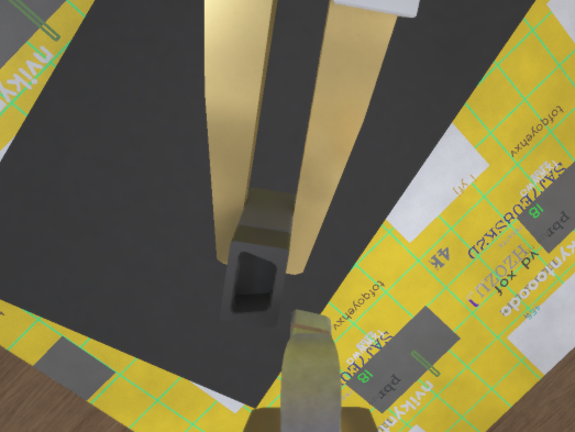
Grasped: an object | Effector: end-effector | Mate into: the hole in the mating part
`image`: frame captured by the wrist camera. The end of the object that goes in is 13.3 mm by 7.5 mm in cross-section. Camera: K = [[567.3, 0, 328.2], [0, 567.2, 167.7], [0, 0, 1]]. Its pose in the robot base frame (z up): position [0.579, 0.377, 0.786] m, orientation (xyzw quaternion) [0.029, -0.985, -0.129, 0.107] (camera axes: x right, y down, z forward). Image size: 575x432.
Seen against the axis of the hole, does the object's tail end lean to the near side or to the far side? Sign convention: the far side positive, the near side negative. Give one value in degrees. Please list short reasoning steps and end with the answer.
Tip at (311, 338)
20 mm back along its center line: (310, 411)
If it were straight, that would be at (310, 406)
The difference has a component of 5.5 px to the far side
At about 5.41 px/mm, that's 5.5 / 5.41 = 1.0 mm
Its tail end leans asin(1.0 / 20) = 3° that way, so its tip points to the near side
=> 3
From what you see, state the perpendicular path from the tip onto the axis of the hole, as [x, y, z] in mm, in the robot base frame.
[11.8, -7.4, -2.2]
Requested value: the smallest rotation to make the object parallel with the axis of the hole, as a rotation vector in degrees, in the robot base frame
[3, 0, -1]
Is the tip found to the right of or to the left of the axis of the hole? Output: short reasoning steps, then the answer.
Tip at (311, 338), hole at (254, 285)
Gap along the axis ≈ 6.0 mm
Pushed straight in, it lands at (311, 322)
Its miss has a component of 61.1 px right
Scale that way ≈ 4.97 px/mm
Offset = 61.1 / 4.97 = 12.3 mm
=> Right
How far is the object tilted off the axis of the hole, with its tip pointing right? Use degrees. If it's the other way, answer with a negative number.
0
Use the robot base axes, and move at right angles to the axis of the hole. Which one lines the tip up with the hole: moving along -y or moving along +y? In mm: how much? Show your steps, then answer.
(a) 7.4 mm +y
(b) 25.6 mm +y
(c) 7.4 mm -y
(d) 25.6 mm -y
Move right ≈ -12.3 mm, along [-0.98, 0.04, 0.18]
Move to the far side ≈ -6.9 mm, along [0.04, 1.00, -0.01]
y: -12.3 × 0.04 + -6.9 × 1.0 = -7.4 mm
=> c
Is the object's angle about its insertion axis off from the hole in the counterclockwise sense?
Yes.
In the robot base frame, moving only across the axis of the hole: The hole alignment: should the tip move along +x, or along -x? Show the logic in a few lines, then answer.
Move right ≈ -12.3 mm, along [-0.98, 0.04, 0.18]
Move to the far side ≈ -6.9 mm, along [0.04, 1.00, -0.01]
x: -12.3 × -0.98 + -6.9 × 0.04 = 11.8 mm
=> +x
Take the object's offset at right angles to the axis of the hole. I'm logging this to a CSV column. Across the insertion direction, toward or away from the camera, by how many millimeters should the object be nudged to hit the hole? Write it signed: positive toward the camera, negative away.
6.9
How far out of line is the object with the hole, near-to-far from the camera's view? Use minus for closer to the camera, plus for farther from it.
+6.9 mm
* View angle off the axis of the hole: 27°
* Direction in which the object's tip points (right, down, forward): [-0.03, -0.30, 0.95]
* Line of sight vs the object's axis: 34°
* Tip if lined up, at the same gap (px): (250, 299)
